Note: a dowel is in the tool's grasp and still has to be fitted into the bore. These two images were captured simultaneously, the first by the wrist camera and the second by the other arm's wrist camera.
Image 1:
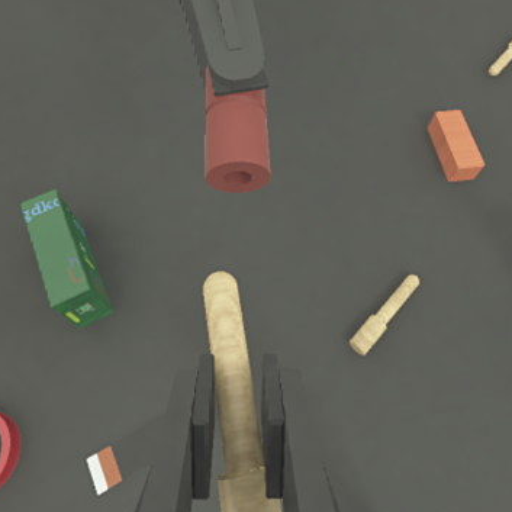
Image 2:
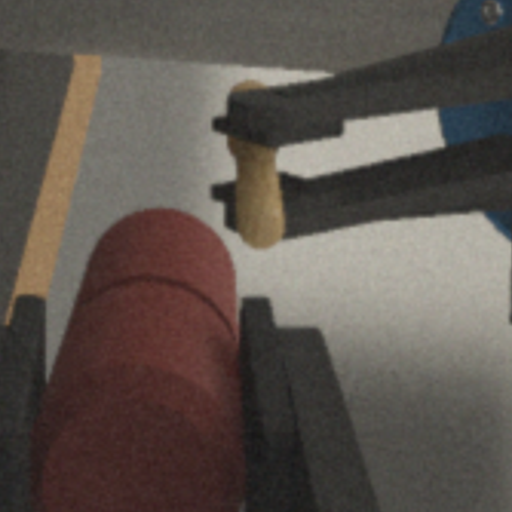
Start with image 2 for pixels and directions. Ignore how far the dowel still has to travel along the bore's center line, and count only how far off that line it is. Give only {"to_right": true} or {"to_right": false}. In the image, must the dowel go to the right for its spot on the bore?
{"to_right": false}

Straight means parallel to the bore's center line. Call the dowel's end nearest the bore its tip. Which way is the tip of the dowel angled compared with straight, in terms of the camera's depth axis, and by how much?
Away from the camera, 7.1°

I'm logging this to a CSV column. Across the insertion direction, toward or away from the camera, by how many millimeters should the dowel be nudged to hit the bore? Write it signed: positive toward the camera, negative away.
4.6

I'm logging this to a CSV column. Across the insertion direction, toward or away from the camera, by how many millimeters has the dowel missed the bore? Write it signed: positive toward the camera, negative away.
-4.6
